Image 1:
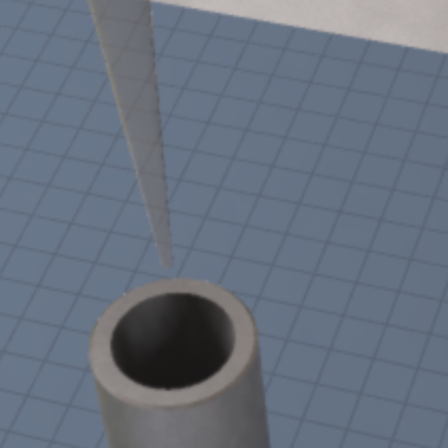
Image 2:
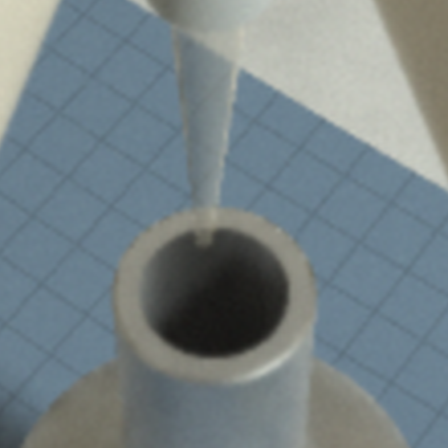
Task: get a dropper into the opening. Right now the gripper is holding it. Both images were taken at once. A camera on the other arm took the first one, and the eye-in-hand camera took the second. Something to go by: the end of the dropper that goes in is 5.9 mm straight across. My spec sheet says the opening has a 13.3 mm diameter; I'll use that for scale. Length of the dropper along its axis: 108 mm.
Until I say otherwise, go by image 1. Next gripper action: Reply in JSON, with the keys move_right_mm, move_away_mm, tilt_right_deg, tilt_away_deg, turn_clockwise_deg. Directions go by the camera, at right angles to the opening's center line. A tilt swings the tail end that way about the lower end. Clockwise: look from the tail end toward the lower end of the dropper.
{"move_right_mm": -0.7, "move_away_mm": -0.7, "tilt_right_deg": 1, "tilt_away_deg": -1, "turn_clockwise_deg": 0}
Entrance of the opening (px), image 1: [172, 340]
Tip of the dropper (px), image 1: [167, 264]
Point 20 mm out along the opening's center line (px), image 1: [152, 211]
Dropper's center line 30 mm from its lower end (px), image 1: [127, 42]
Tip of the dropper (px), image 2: [204, 240]
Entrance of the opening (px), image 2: [214, 292]
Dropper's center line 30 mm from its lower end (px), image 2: [207, 55]
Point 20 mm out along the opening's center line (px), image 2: [213, 182]
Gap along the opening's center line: 11.1 mm
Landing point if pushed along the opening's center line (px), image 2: [205, 298]
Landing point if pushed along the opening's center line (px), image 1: [178, 333]

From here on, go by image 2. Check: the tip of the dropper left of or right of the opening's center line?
Left

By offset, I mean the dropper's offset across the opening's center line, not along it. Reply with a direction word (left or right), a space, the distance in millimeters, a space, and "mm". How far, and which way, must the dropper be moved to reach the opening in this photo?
right 0.8 mm

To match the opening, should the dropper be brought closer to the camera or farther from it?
Farther

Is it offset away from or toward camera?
Toward
